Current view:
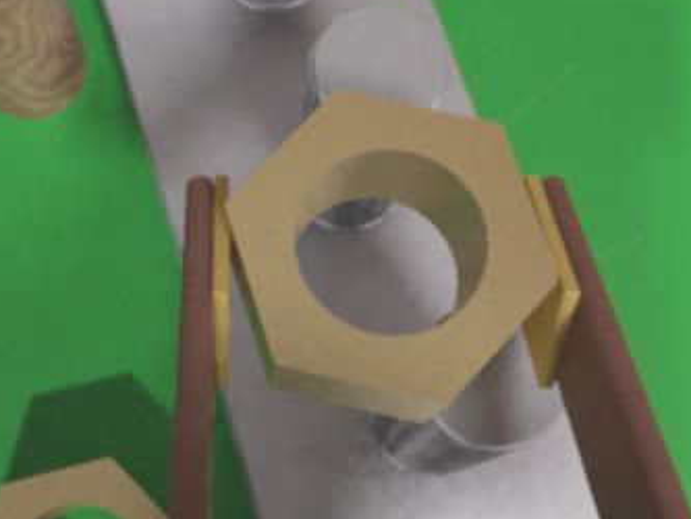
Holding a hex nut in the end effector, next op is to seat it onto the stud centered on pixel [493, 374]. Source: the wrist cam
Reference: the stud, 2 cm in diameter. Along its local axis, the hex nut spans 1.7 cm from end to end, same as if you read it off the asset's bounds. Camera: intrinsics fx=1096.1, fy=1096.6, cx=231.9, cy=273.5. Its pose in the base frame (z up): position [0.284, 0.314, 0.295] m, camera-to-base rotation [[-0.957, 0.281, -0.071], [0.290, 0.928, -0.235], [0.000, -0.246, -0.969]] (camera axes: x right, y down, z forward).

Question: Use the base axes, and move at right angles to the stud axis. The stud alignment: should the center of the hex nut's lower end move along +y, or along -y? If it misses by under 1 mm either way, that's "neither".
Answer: +y
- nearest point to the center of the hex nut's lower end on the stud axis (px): (509, 364)
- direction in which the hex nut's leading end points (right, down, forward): [0.00, 0.25, 0.97]
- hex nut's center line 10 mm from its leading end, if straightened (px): (382, 258)
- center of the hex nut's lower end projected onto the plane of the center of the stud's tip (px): (364, 294)
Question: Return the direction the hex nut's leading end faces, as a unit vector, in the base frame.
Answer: [0.00, 0.00, -1.00]
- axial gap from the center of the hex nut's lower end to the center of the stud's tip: 8.0 mm
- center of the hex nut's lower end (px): (371, 279)
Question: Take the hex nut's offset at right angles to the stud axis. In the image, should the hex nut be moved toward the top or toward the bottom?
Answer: Bottom
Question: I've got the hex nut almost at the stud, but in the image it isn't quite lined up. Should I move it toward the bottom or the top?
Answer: bottom
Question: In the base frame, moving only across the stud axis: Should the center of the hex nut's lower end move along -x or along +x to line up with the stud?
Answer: -x
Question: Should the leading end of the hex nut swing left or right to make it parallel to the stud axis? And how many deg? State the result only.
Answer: 0 degrees
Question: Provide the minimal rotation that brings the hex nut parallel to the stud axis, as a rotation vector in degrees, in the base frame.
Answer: [0, 0, 0]
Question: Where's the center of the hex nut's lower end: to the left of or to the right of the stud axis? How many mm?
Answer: 16.2 mm left
